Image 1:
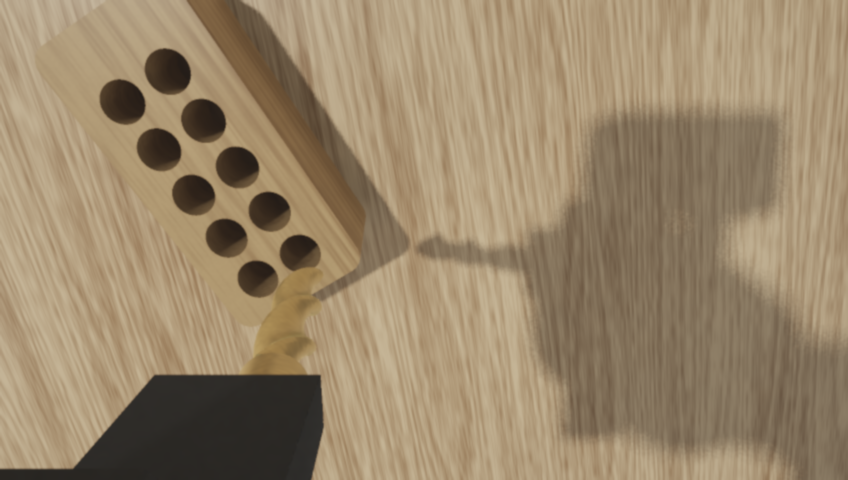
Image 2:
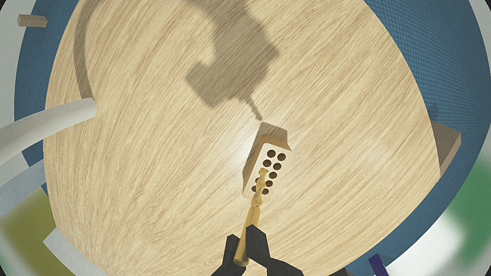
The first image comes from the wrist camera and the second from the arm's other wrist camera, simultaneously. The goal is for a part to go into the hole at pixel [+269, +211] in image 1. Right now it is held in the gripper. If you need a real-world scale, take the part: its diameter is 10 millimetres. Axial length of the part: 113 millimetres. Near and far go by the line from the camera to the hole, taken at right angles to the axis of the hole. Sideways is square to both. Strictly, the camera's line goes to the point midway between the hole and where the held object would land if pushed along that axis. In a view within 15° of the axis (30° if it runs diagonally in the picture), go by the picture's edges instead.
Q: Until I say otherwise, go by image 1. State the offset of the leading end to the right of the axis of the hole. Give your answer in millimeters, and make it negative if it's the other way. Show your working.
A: Leading end at x=303, y=282, hole at x=269, y=211
Gap along the axis ≈ 43.0 mm
Pushed straight in, it lands at x=323, y=223
Its miss has a component of 53.3 px right
Scale that way ≈ 3.53 px/mm
Offset = 53.3 / 3.53 = 15.1 mm
Answer: 15.1
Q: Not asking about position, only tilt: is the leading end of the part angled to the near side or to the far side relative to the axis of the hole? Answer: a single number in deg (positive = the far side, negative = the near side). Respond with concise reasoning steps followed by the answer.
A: If it were straight, the part would be seen about 25° from end-on
It's seen about 14° from end-on
Its back end leans 25 - 14 = 11° to the near side, so its leading end points to the far side
Answer: 11
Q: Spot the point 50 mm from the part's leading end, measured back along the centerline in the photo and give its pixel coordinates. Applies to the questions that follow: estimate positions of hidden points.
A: x=282, y=355
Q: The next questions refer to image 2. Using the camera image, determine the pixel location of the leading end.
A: x=264, y=169
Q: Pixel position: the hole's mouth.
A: x=267, y=163
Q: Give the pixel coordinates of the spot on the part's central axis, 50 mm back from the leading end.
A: x=257, y=200
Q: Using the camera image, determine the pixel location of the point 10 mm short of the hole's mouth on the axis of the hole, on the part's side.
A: x=267, y=166
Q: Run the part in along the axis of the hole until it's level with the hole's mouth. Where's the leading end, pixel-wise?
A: x=262, y=154
